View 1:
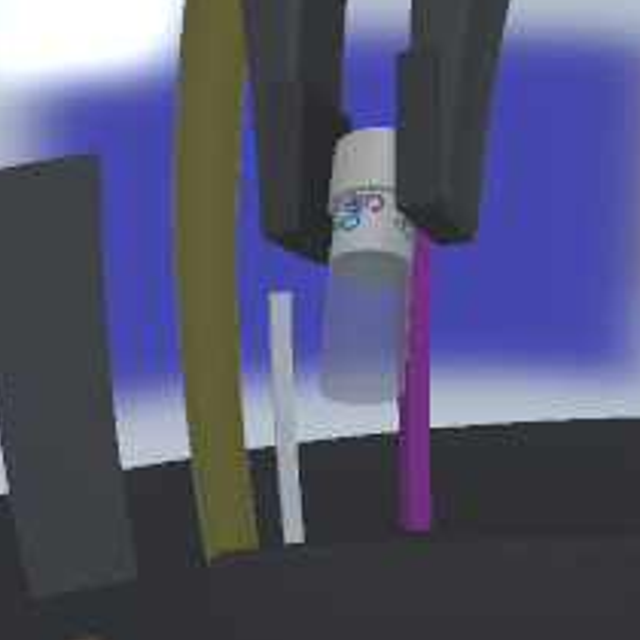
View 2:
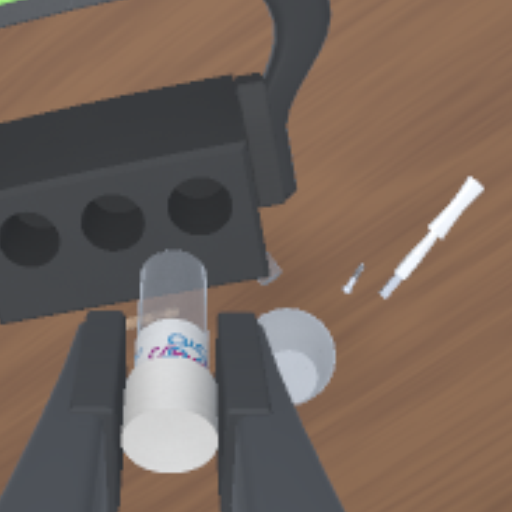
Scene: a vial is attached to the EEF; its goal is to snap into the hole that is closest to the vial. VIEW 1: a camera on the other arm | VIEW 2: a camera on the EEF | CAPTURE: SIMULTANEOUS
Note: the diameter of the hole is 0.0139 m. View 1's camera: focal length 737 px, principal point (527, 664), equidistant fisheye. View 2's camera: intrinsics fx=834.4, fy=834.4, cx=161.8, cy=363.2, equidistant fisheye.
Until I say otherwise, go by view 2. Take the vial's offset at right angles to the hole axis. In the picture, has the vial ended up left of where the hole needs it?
Yes
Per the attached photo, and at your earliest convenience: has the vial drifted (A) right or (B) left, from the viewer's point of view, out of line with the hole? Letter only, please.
B
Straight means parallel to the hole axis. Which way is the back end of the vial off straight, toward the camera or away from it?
Away from the camera, by 6°.
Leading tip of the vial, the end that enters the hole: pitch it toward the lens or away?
Away
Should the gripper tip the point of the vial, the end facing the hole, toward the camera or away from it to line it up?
Away from it
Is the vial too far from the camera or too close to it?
Too far from the camera, by 3.6 mm.
